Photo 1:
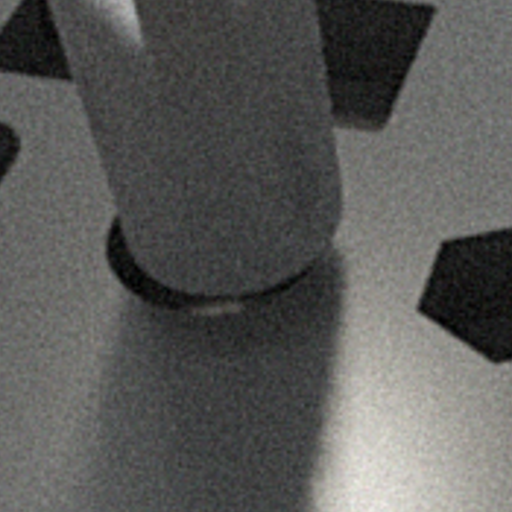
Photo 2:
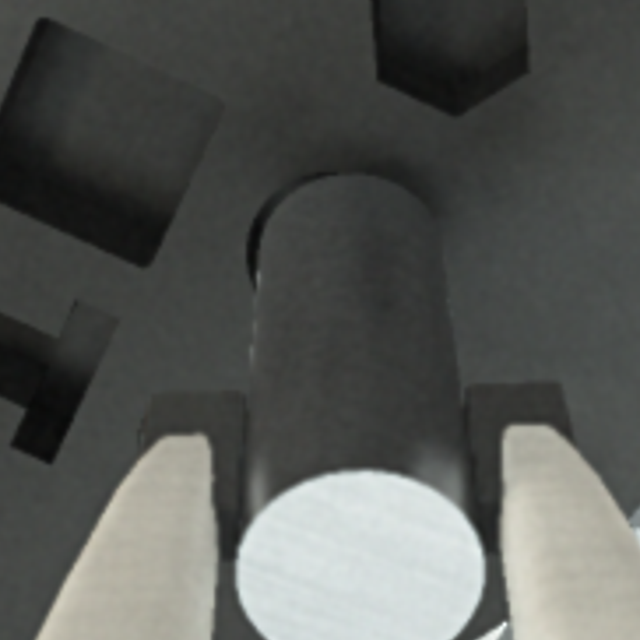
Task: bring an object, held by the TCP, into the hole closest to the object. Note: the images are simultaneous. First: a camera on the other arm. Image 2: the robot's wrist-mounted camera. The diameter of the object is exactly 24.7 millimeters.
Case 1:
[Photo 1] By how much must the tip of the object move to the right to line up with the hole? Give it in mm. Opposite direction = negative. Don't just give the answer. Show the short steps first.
Tip at x=233, y=210, hole at x=213, y=237
Gap along the axis ≈ 5.6 mm
Pushed straight in, it lands at x=237, y=248
Its miss has a component of 22.2 px to the right
Scale that way ≈ 8.74 px/mm
Offset = 22.2 / 8.74 = 2.5 mm
=> -2.5
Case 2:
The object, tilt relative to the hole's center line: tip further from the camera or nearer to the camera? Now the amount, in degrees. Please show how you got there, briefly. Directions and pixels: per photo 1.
If it were straight, the object would be seen about 50° from end-on
It's seen about 45° from end-on
Its back end leans 50 - 45 = 5° nearer to the camera, so its tip points further from the camera
=> 5° further
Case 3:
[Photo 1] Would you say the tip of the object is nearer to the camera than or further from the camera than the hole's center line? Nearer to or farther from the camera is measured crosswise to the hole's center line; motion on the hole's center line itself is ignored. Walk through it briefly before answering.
Photo 1: tip at x=233, y=210, hole at x=213, y=237
Photo 2: tip at x=351, y=256, hole at x=336, y=257
Let g be the gap along the axis, d the offset away from photo 1's camera, and s the offset to the right in photo 1
s ≈ 2.5 mm
In photo 1 it looks 2.7 mm out along the axis: 0.75 g + 0.66 d - 0.01 s = 2.7
In photo 2 it looks 1.9 mm across the axis (right is positive): -0.99 d - 0.17 s = 1.9
Solving: g = 5.7 mm, d = -2.3 mm
=> Nearer
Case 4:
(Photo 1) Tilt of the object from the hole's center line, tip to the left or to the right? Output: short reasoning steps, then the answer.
Tip at x=233, y=210
10 mm back along its center line: x=217, y=144
If it were straight, that would be at x=225, y=137
The difference has a component of 8.6 px to the left
At about 9.45 px/mm, that's 8.6 / 9.45 = 0.9 mm
Its back end leans asin(0.9 / 10) = 5° that way, so its tip points to the right
=> Right
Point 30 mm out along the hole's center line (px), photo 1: x=185, y=8
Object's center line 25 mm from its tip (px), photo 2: x=353, y=353
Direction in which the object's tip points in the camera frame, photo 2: [-0.01, -0.41, 0.91]
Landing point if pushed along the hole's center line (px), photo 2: x=354, y=241
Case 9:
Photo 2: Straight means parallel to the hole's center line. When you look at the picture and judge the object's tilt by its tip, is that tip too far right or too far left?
The tip is too far left.
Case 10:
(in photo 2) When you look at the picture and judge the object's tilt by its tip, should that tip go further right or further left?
The tip should go further right.
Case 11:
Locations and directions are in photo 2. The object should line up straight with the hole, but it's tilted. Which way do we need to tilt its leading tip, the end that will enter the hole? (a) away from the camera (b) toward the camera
a
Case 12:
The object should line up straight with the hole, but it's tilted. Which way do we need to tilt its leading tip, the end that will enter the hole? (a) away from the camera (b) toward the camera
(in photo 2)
a
